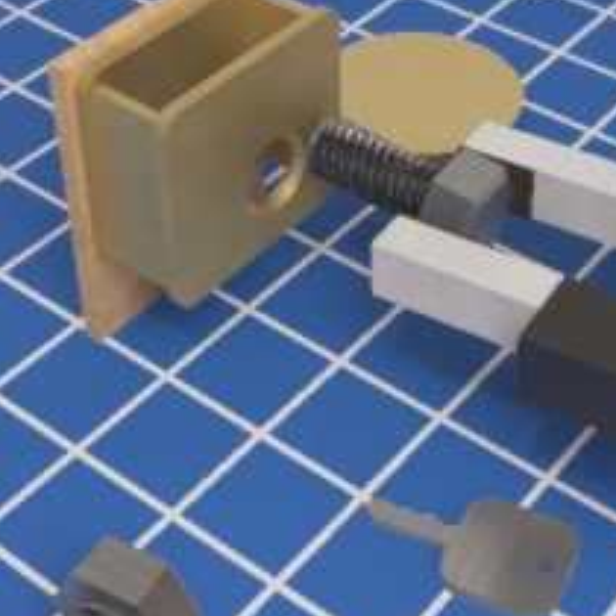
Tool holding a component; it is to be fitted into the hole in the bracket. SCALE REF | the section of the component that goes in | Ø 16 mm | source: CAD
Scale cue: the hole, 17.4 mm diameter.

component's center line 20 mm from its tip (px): (392, 178)
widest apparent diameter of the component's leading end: 60 px
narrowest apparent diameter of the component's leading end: 23 px

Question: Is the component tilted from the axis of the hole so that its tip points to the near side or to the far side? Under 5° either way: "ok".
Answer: near side

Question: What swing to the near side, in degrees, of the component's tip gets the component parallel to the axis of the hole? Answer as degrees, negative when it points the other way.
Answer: -8

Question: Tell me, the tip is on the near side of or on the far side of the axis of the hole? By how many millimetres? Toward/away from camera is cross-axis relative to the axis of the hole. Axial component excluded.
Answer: far side, 10.2 mm

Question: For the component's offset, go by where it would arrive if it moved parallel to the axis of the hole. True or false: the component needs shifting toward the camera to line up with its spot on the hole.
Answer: True
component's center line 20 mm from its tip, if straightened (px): (389, 174)
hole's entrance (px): (275, 175)
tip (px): (321, 142)

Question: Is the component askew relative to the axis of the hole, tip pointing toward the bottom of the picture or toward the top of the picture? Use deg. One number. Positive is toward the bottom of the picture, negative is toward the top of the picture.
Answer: -1

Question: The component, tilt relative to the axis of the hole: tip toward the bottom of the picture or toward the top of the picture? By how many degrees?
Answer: up, 1°
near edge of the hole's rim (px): (257, 167)
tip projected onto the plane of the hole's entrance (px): (318, 140)
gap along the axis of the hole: 1.1 mm
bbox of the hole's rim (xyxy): [251, 141, 299, 209]
